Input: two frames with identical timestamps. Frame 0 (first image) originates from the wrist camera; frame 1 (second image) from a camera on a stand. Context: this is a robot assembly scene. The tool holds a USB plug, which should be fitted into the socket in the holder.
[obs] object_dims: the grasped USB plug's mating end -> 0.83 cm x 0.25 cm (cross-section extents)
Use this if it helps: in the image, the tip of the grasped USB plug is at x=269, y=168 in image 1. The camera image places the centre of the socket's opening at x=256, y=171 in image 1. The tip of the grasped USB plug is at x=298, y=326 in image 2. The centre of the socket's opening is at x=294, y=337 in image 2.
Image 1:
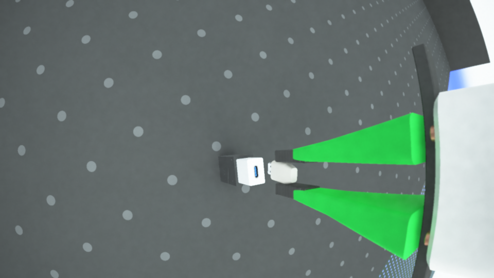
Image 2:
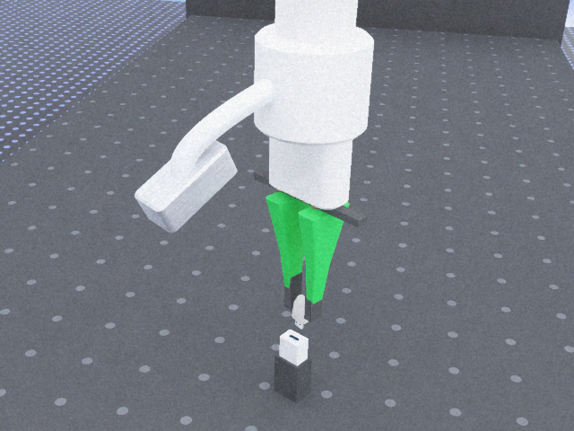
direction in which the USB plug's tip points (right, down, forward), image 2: [-0.11, 0.84, 0.53]
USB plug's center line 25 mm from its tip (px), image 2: x=303, y=300
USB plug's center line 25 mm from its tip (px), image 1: x=291, y=174

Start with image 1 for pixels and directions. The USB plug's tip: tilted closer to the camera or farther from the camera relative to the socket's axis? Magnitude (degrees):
closer, 2°
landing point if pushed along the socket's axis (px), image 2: x=298, y=332

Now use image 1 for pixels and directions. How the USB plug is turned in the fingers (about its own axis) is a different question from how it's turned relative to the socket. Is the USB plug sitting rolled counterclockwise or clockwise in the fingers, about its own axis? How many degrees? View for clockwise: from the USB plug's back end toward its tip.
counterclockwise, 1°

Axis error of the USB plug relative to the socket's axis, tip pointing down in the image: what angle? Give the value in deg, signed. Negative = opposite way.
-6

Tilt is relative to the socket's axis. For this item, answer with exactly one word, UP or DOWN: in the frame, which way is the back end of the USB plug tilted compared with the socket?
DOWN
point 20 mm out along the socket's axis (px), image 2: x=294, y=316
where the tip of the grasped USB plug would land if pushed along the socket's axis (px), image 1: x=265, y=167

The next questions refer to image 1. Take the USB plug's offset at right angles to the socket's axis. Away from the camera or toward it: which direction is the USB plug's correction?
Toward the camera.

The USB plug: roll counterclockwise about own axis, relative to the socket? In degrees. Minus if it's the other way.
-3
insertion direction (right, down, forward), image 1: [-0.45, 0.06, 0.89]
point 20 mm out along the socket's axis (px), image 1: x=271, y=173
